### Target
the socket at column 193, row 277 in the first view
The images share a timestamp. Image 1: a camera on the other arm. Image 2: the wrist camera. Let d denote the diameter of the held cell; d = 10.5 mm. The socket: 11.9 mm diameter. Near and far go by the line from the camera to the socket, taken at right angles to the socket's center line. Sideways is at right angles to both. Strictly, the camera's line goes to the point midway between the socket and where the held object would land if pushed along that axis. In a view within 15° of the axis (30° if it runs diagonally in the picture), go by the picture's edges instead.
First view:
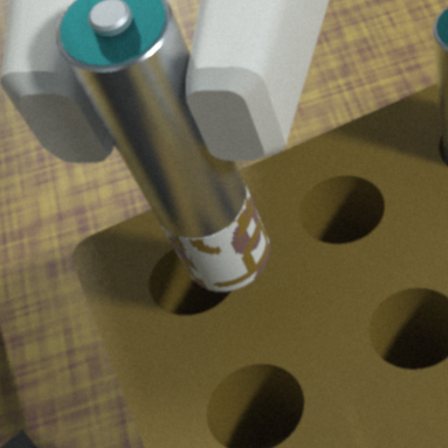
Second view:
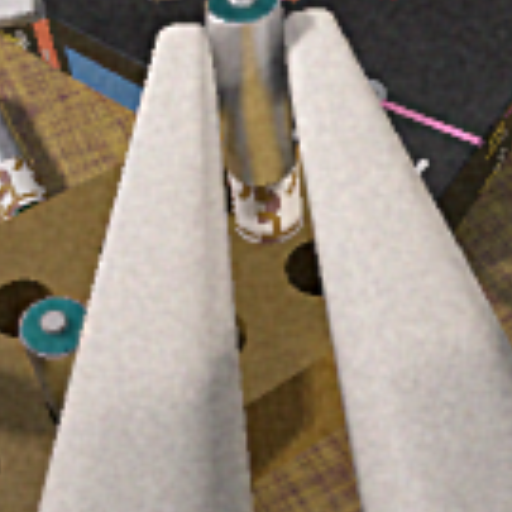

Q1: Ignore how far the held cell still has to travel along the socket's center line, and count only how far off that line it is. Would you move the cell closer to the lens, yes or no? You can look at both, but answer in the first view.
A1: No
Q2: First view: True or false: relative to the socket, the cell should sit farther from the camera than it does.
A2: True
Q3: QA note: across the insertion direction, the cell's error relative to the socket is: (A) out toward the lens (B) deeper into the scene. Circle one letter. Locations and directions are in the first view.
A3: A
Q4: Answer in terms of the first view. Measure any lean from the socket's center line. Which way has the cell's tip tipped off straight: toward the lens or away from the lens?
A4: Away from the lens, by 6.4°.
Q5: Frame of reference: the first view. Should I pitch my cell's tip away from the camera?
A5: No.
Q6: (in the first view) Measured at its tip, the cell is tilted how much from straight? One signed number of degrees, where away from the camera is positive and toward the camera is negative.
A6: +6.4°
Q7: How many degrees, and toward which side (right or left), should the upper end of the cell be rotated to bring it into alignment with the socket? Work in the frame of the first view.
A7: 3.1° to the right
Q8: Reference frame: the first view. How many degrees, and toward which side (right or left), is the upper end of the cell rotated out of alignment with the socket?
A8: 3.1° to the left
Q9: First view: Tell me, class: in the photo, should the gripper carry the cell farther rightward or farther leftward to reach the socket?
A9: It should carry it farther leftward.
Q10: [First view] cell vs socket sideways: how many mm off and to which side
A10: 5.1 mm, right
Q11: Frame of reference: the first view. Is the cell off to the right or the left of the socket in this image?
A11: The right
